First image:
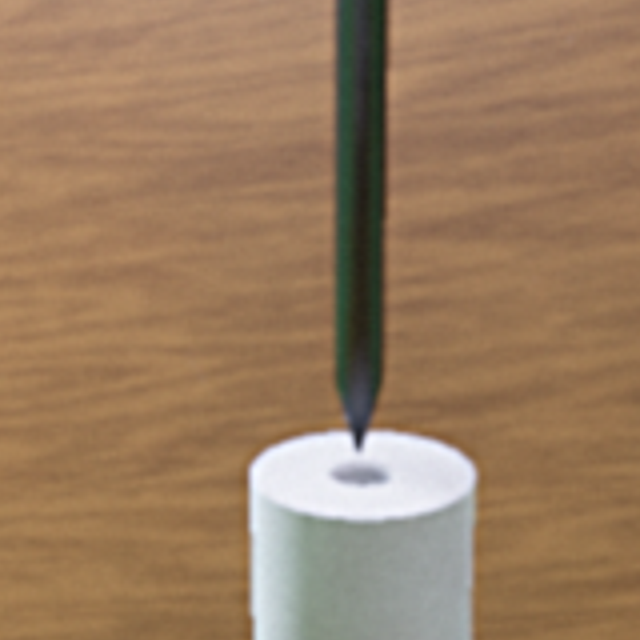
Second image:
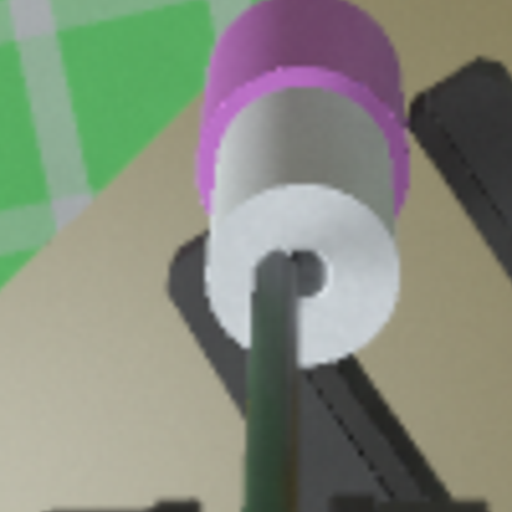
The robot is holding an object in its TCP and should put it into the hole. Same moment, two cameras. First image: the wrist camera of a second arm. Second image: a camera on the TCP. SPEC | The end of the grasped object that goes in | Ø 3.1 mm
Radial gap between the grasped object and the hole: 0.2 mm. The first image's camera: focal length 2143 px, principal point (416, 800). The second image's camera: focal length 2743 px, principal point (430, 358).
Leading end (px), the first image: (358, 452)
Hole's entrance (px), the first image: (363, 473)
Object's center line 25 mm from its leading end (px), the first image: (361, 29)
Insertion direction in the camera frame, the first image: [-0.02, 0.86, 0.51]
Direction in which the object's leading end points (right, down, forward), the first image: [-0.02, 0.86, 0.51]
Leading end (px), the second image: (276, 250)
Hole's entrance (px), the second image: (302, 276)
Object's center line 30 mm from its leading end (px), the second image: (272, 428)
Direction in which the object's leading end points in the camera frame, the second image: [-0.04, -0.39, 0.92]
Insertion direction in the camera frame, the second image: [-0.04, -0.39, 0.92]
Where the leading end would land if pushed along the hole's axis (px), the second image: (277, 248)
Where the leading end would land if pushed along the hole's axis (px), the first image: (358, 456)
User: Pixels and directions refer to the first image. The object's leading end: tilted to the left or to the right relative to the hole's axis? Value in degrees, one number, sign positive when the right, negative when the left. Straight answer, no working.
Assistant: -0.2
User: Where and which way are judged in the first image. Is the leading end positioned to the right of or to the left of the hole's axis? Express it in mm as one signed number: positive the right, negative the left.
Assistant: -0.3
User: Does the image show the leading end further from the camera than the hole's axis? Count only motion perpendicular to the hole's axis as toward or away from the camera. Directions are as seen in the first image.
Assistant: Yes
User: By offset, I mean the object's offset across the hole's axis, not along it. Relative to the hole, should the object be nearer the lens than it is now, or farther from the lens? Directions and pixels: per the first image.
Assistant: Nearer
